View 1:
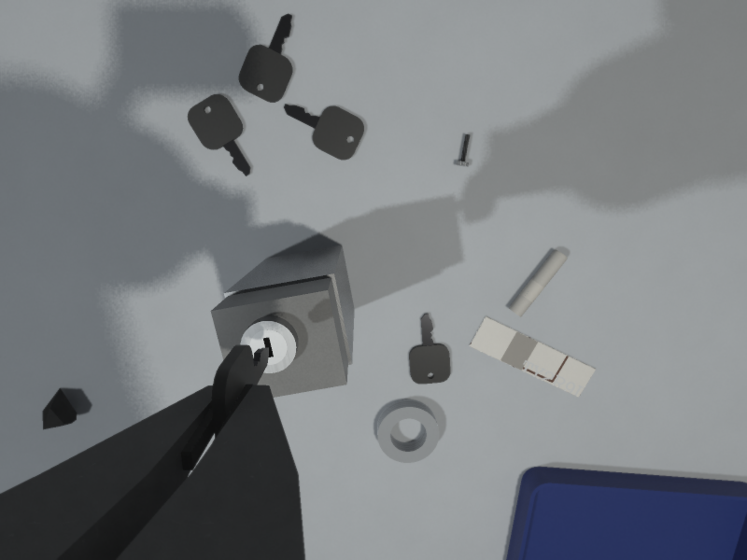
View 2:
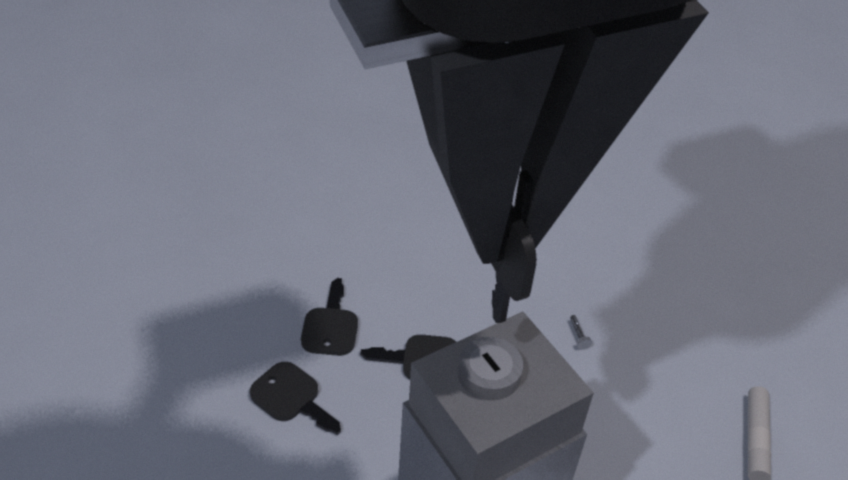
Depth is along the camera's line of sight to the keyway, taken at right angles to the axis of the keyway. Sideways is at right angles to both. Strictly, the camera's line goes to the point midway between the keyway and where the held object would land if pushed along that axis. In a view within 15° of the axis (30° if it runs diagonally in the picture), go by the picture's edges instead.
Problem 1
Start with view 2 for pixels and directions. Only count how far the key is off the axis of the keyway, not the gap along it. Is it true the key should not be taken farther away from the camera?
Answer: Yes

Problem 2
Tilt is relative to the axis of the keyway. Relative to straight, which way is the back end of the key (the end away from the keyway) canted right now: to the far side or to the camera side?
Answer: Camera side

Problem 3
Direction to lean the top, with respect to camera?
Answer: Away from the camera.

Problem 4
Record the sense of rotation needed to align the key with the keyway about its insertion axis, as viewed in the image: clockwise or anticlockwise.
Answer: anticlockwise

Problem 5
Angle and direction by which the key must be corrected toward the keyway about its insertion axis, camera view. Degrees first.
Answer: 10° counterclockwise

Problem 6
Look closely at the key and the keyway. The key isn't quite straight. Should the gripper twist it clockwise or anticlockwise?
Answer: anticlockwise
